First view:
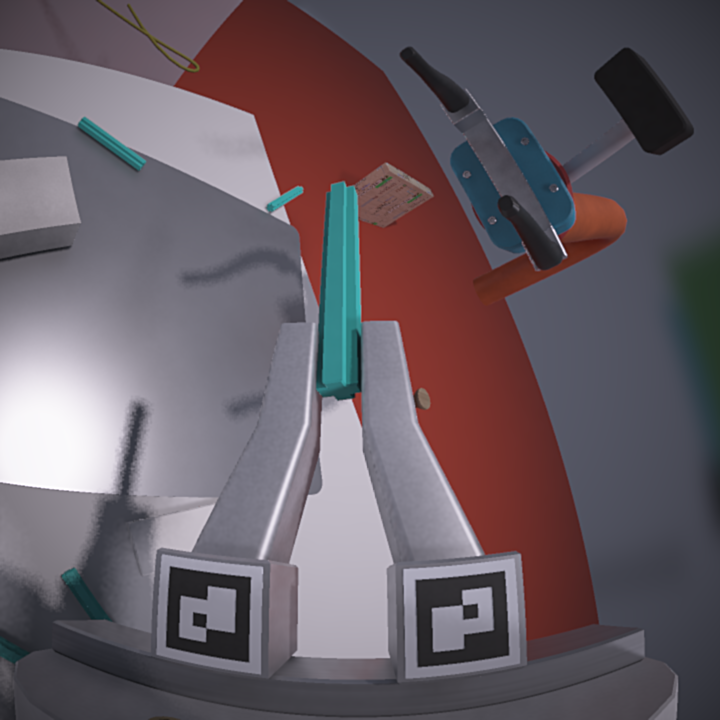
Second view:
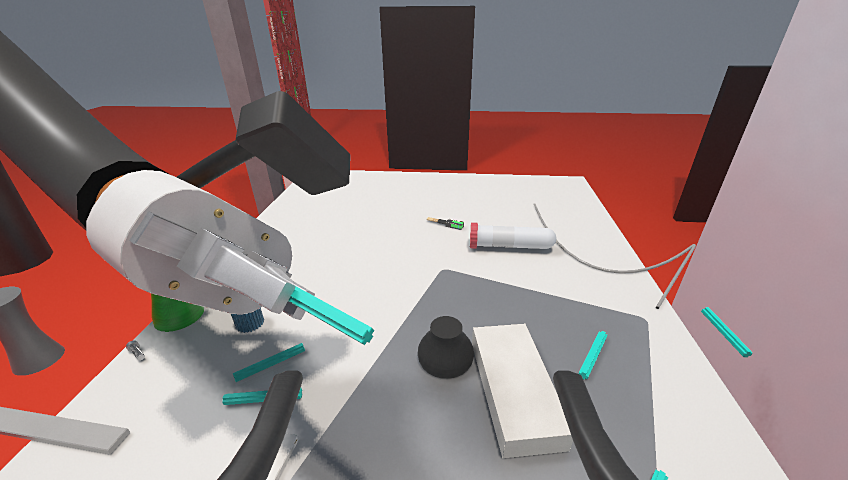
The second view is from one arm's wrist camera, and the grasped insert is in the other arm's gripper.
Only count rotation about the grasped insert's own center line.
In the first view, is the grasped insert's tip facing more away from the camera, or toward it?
away
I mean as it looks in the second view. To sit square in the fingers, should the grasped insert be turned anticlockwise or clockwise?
anticlockwise
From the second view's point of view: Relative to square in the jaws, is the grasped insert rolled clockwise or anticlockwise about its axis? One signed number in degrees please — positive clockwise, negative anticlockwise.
15
